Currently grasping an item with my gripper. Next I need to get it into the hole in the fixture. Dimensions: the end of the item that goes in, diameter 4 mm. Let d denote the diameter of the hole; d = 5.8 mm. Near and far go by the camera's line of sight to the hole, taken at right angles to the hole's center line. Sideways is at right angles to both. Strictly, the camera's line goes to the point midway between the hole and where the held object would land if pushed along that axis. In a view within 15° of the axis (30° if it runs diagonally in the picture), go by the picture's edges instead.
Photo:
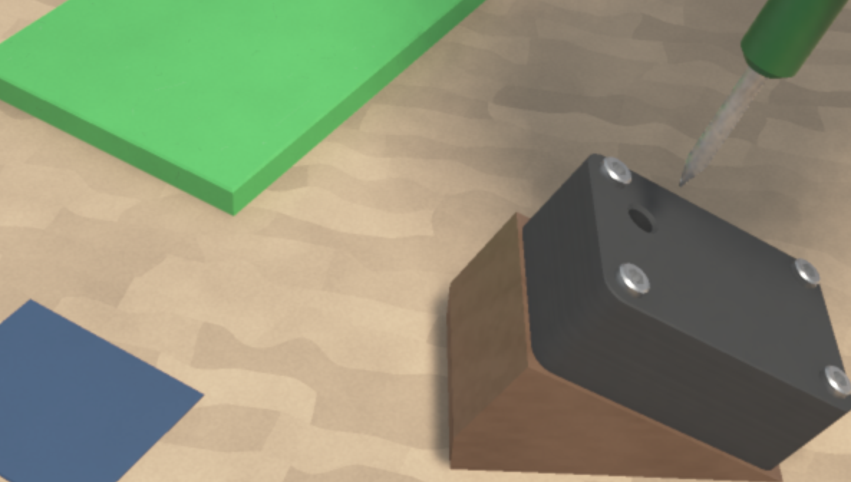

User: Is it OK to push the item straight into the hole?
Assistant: Not yet. Tilt the item's tail end 10 deg toward the bottom of the picture and 5 deg to the far side, pivoting on its tip. Then push it straight in.
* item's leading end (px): x=680, y=185
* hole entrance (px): x=642, y=218
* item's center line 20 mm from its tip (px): x=737, y=102
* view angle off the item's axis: 60 deg
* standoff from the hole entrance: 1.03 cm
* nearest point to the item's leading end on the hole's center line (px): x=678, y=182
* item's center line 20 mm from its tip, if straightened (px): x=755, y=111
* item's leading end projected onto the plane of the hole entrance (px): x=644, y=221
